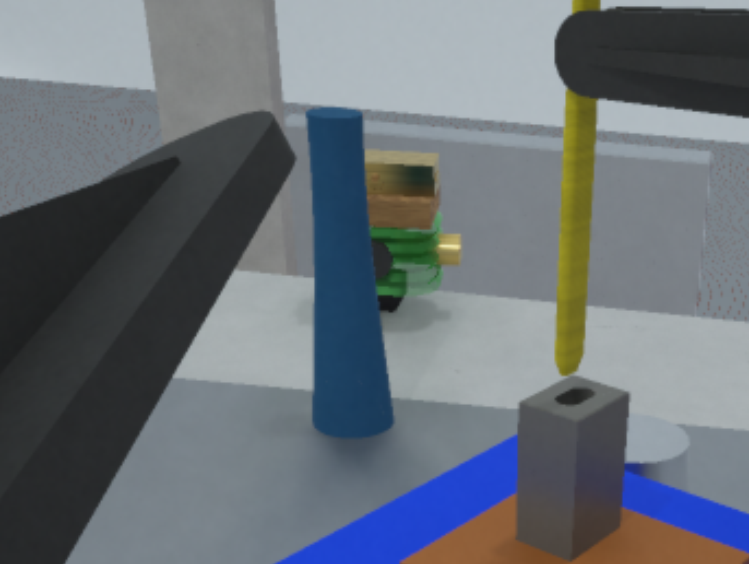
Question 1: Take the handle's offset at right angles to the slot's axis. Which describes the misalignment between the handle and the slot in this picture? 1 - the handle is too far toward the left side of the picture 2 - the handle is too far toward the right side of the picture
1
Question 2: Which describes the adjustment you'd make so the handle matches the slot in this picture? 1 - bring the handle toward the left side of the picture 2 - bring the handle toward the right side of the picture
2
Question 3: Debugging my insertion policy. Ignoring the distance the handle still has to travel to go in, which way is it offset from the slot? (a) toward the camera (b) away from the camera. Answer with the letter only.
a
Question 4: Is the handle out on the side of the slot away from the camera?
No
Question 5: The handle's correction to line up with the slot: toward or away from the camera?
Away
